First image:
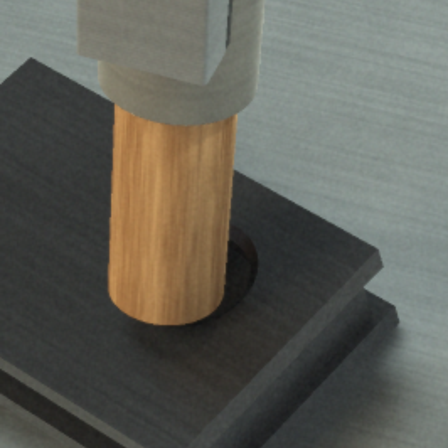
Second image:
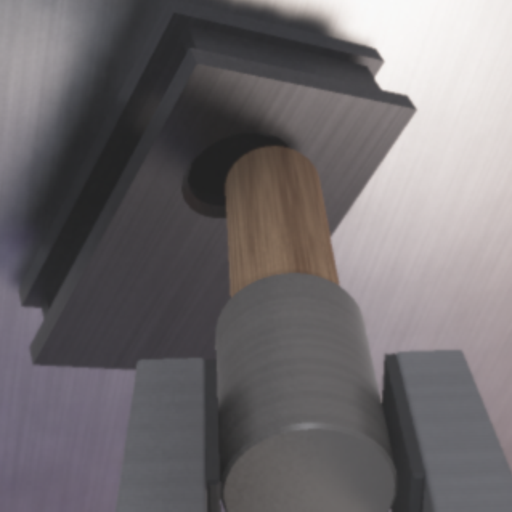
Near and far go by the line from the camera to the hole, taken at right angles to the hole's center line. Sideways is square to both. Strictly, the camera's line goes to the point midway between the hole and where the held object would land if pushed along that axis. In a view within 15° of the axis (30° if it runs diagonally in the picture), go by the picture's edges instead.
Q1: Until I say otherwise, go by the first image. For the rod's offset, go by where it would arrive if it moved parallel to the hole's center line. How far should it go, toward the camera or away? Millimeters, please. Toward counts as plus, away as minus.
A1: -4 mm
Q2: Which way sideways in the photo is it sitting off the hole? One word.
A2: left
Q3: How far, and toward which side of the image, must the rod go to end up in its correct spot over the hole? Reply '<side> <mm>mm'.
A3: right 4mm
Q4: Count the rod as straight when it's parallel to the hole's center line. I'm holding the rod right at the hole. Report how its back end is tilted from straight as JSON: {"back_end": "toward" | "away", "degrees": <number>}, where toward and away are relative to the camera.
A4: {"back_end": "away", "degrees": 6}
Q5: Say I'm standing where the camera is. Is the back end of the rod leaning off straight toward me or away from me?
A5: Away
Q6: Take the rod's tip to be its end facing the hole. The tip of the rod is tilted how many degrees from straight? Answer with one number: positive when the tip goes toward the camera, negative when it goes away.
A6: +6°
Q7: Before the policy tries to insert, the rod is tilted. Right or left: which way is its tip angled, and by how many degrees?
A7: Left, 19 degrees
